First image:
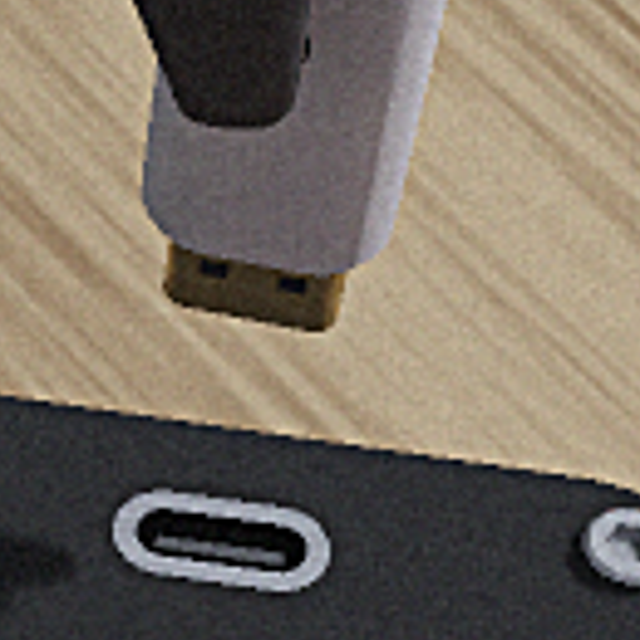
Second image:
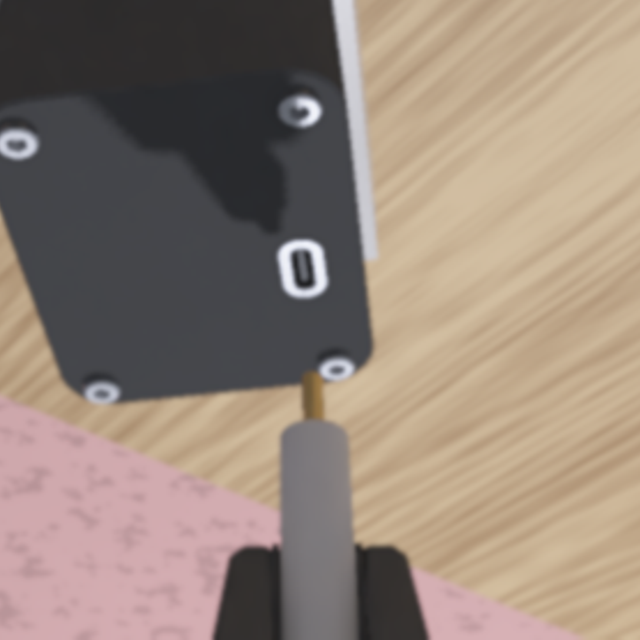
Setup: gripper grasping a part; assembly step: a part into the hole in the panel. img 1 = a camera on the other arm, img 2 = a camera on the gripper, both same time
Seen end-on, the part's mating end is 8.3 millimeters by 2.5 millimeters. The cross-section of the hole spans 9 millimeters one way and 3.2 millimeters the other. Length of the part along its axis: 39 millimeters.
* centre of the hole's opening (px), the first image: (221, 541)
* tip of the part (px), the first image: (250, 302)
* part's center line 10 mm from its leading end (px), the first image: (275, 158)
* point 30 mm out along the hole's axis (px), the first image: (300, 122)
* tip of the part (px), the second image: (312, 390)
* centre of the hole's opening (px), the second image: (302, 269)
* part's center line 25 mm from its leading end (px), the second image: (319, 606)
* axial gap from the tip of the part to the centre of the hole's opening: 18 mm
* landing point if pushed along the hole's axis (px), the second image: (301, 265)
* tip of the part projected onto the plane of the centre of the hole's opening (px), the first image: (206, 540)
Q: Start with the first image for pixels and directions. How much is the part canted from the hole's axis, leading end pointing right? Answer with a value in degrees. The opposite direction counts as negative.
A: 0.1
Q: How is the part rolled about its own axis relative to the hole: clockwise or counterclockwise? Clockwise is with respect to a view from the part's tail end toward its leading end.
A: clockwise
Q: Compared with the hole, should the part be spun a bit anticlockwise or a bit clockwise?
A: anticlockwise
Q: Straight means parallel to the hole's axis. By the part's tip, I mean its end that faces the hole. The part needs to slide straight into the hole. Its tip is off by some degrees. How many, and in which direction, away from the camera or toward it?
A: 2.8 degrees, away from the camera.
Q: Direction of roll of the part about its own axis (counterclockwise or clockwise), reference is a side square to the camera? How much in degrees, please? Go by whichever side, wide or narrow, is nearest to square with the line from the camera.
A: clockwise, 2.4°
